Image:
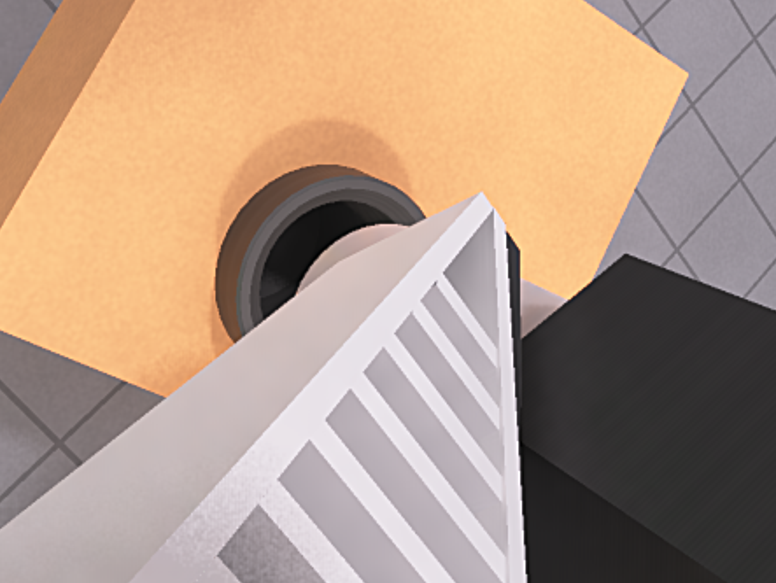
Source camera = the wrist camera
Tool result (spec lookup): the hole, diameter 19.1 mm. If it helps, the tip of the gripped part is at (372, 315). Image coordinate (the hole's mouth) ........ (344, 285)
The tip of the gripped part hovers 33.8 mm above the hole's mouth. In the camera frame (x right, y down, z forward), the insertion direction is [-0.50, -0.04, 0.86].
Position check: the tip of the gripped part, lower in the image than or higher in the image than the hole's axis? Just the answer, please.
Higher
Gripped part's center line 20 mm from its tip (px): (486, 387)
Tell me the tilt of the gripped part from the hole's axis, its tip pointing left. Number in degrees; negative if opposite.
0
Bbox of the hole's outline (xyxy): [265, 203, 417, 368]
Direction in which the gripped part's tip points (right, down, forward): [-0.50, -0.04, 0.86]
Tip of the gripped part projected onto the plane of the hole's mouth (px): (244, 233)
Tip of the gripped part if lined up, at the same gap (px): (490, 376)
